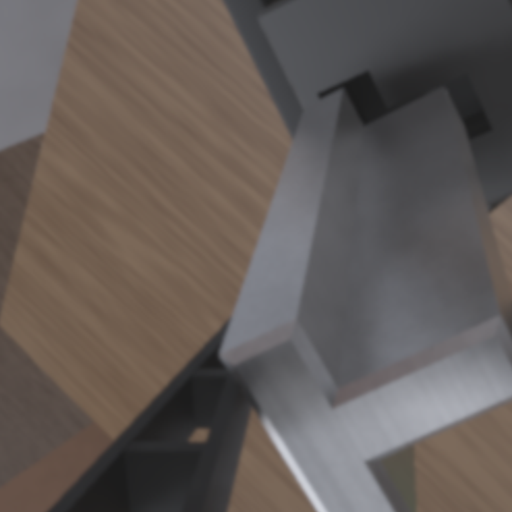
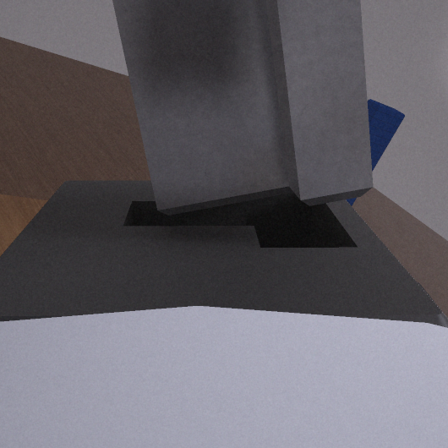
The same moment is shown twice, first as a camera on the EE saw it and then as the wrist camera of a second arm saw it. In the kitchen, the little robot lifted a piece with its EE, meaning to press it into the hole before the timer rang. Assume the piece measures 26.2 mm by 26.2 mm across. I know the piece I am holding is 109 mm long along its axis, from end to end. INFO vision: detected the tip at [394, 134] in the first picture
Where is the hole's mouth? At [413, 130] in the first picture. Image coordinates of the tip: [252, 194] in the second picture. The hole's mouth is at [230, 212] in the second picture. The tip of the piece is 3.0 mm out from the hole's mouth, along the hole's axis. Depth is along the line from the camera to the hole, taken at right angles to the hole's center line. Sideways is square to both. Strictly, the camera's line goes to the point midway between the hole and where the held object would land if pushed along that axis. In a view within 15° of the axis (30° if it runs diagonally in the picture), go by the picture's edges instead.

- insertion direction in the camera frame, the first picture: [0.18, -0.38, 0.91]
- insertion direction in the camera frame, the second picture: [0.00, 0.90, 0.43]
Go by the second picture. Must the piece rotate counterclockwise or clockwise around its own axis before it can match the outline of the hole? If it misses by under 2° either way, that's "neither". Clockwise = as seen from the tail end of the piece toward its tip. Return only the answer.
neither
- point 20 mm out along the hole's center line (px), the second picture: [233, 62]
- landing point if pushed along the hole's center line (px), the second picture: [252, 215]
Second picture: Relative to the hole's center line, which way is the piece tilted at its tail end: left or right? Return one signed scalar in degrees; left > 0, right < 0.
11
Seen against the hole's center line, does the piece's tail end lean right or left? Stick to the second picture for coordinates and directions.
left
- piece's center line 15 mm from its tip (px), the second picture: [236, 81]
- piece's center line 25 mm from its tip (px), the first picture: [395, 170]
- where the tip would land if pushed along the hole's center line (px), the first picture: [397, 130]
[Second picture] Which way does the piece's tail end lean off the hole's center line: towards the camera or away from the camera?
away
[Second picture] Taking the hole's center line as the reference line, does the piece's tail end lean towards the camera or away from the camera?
away
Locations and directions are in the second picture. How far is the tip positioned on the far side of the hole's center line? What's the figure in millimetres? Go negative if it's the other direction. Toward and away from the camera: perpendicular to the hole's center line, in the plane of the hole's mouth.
-1.1
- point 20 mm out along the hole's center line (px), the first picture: [395, 160]
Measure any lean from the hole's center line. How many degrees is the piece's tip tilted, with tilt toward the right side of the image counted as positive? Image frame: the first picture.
-8°
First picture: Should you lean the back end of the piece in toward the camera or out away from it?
away
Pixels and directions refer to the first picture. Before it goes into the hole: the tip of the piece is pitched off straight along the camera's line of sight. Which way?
Away from the lens
